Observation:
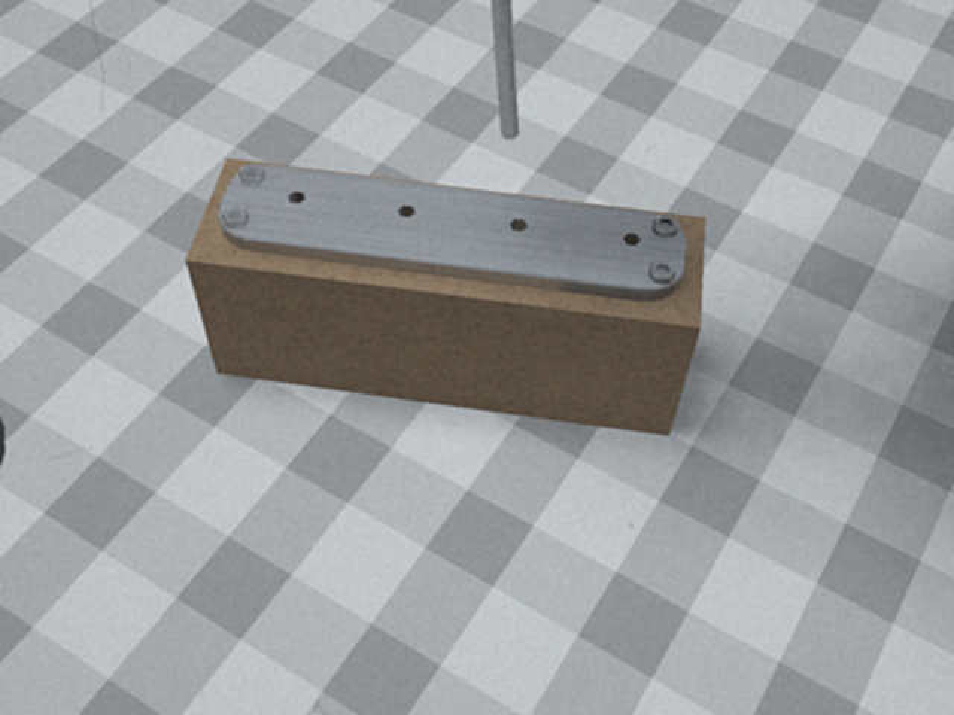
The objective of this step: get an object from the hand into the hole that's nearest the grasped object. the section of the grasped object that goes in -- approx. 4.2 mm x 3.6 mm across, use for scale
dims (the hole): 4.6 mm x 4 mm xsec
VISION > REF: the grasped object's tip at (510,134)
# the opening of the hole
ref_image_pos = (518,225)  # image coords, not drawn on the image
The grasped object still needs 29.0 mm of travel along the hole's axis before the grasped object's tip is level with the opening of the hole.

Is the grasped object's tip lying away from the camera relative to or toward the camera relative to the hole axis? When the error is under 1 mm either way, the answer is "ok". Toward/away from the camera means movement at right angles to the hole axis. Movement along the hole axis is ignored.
ok
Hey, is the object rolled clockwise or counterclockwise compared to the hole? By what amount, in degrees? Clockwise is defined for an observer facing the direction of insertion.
Unclear from this view: probably between 10° clockwise and 18° counterclockwise. A closer look or another angle would help.
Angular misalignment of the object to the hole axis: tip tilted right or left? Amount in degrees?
5° right
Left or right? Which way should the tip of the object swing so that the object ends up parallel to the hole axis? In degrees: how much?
5° left
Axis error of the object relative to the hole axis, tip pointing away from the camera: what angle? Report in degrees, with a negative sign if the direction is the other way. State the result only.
0
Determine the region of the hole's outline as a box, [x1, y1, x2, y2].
[509, 219, 527, 231]
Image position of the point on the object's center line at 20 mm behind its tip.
(505,63)
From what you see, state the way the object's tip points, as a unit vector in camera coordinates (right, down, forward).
[0.07, 0.60, 0.80]
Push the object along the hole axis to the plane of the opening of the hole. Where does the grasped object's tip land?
(504,223)
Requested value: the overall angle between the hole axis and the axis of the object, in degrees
5
